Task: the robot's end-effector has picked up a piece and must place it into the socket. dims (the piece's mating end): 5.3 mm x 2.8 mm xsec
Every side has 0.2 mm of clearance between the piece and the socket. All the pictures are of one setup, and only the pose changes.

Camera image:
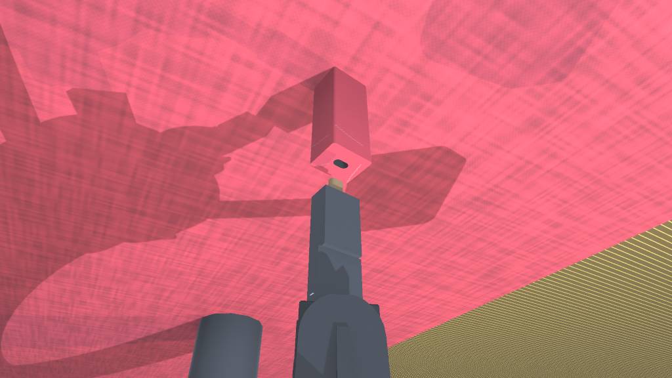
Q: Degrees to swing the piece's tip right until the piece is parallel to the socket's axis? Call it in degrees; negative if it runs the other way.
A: 0
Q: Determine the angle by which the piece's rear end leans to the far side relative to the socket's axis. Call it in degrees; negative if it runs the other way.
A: 0
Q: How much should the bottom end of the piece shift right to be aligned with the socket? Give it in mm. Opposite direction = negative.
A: 2
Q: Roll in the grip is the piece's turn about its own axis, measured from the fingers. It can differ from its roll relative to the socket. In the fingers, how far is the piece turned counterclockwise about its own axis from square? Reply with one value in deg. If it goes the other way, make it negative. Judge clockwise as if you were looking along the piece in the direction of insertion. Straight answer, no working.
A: -28
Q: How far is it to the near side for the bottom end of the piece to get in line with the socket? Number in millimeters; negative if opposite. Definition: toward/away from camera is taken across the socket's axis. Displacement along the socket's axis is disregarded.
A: 0
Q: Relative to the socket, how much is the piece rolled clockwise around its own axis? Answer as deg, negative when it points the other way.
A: -2

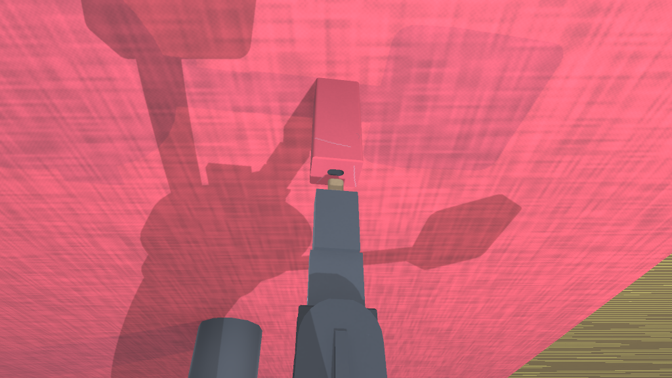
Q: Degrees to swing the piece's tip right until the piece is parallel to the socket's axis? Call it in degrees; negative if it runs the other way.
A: 0
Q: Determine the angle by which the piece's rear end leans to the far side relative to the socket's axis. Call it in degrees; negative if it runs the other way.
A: 0
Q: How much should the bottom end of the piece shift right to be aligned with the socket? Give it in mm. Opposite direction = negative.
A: 0
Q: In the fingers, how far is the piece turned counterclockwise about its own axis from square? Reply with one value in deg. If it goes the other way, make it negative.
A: 0
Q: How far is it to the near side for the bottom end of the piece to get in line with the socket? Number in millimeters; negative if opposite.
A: 0
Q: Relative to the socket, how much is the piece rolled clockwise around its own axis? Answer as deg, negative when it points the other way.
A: 0

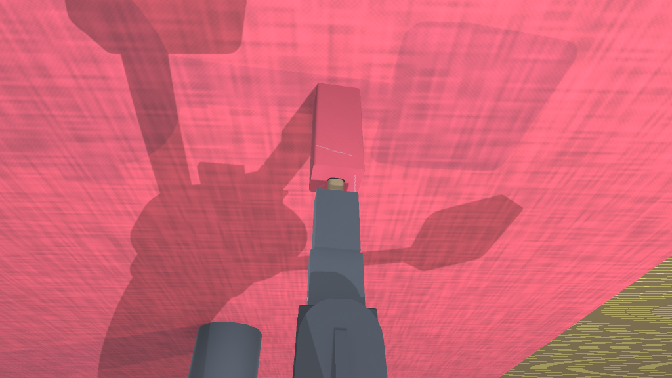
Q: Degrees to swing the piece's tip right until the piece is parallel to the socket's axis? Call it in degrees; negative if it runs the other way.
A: 0
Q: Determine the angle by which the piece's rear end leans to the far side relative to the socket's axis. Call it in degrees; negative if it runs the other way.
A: 0
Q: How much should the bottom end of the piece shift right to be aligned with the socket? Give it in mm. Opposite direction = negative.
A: 0
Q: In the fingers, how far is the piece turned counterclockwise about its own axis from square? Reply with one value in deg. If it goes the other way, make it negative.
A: -2
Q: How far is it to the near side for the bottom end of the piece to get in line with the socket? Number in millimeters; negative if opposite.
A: 0
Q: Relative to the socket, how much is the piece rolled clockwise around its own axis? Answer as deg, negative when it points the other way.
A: 0

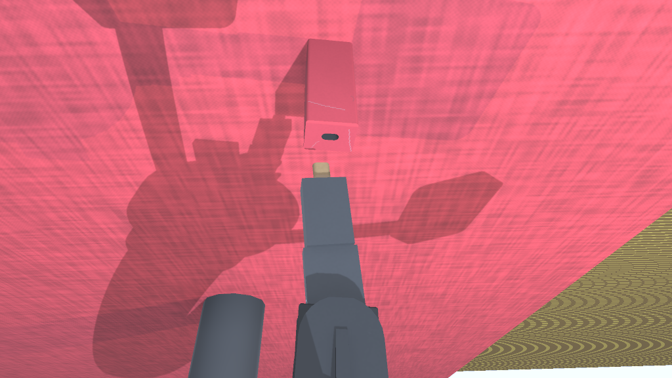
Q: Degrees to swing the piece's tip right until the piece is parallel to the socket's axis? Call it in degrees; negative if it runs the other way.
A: 5
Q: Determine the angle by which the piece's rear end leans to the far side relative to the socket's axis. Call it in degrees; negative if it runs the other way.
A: 7
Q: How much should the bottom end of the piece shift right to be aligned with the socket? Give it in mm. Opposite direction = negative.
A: 3
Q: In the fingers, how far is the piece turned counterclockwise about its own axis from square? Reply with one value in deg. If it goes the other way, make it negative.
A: 1
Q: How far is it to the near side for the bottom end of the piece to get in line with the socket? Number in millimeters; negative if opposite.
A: 0
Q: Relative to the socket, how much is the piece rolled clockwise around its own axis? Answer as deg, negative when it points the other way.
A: 0

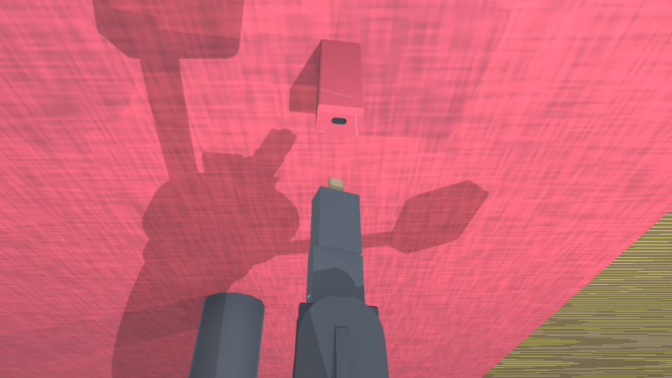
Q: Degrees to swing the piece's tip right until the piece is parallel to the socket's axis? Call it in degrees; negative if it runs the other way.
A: 0
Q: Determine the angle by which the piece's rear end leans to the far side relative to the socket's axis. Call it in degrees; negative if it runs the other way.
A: 0
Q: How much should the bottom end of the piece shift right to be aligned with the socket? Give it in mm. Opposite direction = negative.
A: 1
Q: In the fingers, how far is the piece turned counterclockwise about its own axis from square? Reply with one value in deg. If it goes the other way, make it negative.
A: -15
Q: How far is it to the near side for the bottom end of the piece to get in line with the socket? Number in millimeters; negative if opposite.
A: 2
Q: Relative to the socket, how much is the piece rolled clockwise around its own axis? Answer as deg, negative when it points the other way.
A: 15

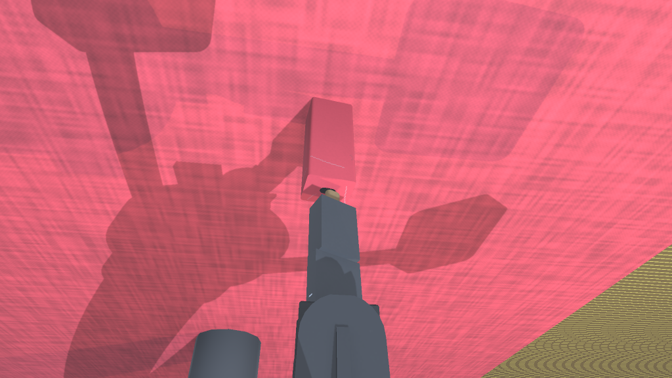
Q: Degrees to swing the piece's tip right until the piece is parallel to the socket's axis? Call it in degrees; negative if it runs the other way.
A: 1
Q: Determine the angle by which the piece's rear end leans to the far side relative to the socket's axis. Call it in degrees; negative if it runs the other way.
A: -5
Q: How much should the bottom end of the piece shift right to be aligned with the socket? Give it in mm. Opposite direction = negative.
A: -2
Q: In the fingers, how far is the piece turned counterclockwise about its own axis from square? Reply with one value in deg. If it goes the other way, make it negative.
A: -25
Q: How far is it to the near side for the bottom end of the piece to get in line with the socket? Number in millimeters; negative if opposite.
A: -1
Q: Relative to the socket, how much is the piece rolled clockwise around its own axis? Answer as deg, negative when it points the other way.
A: 17

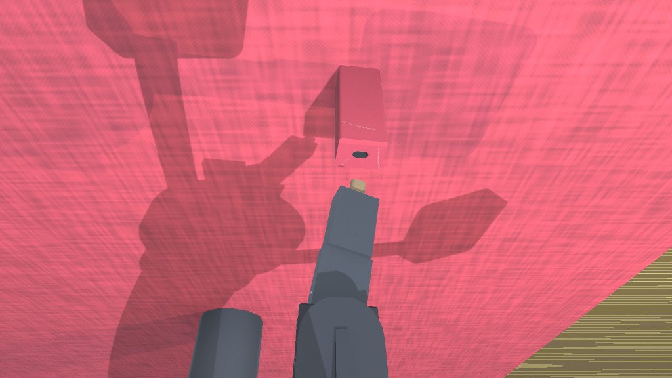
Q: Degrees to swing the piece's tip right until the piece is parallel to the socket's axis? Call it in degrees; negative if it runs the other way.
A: -10
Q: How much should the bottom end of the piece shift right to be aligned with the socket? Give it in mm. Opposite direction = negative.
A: 1
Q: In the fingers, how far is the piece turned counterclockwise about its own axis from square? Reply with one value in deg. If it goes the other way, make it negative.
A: -12
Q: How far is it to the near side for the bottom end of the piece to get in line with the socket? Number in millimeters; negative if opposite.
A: -1
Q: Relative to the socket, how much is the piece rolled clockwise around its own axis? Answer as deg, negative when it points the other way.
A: 12
